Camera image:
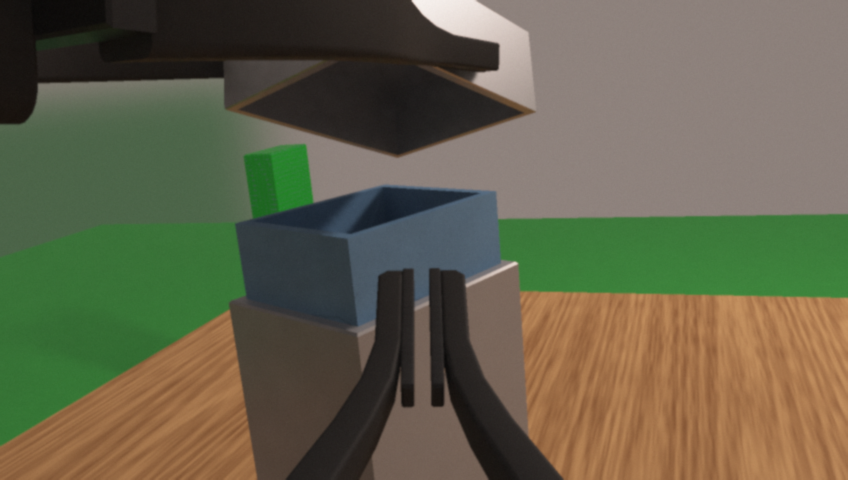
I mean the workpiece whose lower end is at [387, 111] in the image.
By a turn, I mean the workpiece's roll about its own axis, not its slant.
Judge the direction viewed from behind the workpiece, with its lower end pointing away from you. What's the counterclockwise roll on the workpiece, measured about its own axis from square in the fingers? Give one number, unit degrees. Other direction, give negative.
-1.7
